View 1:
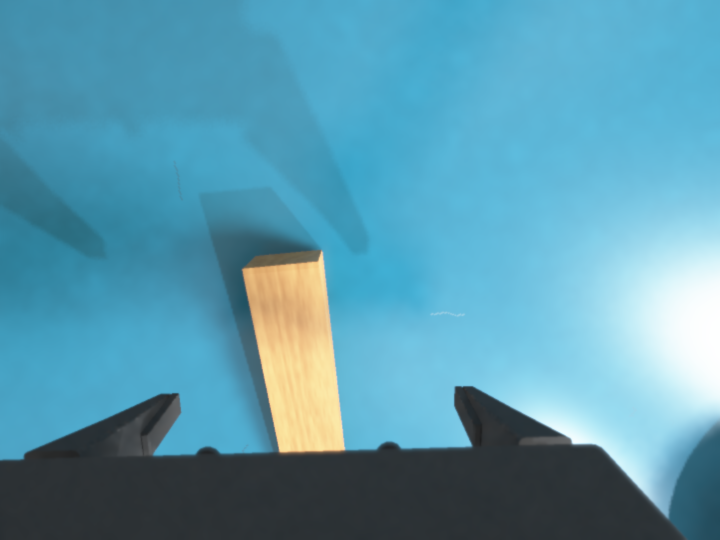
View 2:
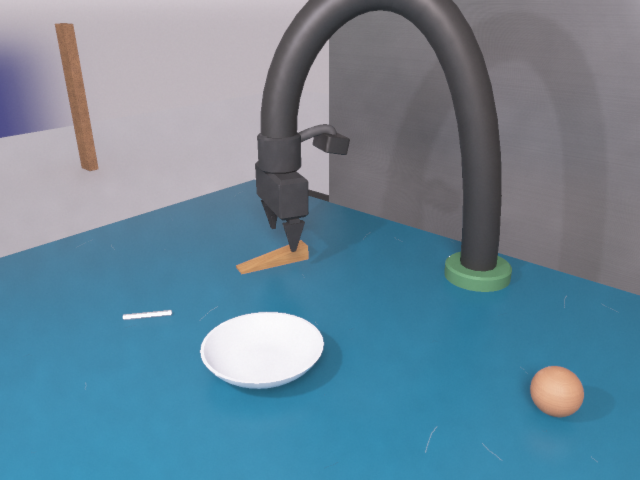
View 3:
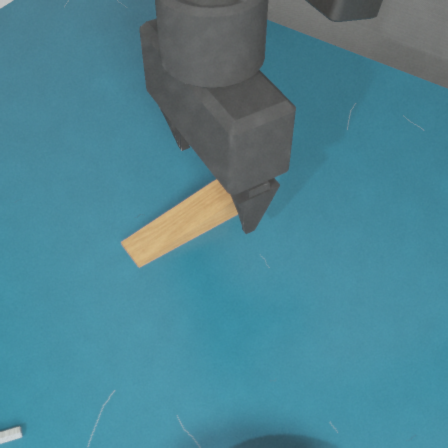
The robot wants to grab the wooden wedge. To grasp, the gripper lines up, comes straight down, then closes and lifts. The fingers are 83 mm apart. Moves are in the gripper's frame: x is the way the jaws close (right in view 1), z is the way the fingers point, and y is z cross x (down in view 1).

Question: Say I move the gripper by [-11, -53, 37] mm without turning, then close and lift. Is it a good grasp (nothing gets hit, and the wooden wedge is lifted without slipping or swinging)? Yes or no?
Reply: No
